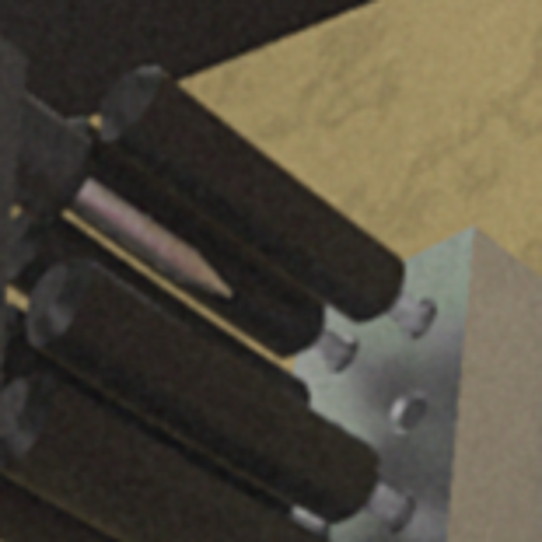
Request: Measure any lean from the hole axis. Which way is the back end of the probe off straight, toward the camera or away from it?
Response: Away from the camera, by 9°.
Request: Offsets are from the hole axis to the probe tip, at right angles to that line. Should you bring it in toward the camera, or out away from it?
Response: Out away from it
